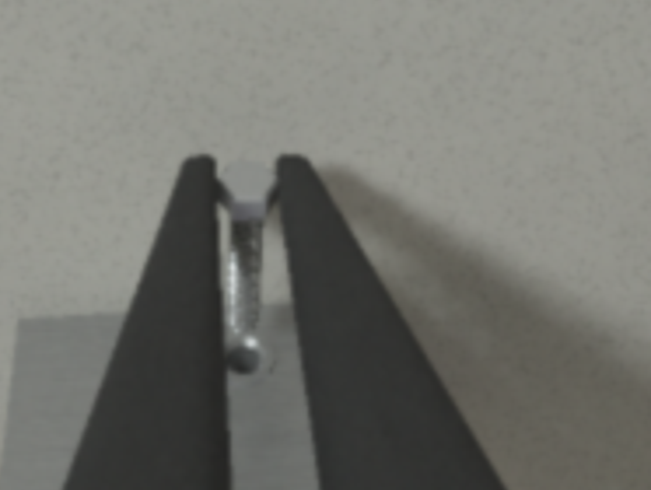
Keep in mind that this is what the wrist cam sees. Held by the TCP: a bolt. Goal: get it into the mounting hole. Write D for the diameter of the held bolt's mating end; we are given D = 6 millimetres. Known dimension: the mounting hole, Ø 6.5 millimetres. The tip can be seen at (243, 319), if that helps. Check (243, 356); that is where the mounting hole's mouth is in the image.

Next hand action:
It's lined up and straight, so push it straight in.
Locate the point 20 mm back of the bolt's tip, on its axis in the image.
(245, 244)
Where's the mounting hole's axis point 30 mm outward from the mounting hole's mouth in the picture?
(242, 243)
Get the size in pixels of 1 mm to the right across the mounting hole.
5.3
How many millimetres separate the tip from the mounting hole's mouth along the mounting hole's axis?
10.5 mm
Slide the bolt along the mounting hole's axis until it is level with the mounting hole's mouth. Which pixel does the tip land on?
(243, 357)
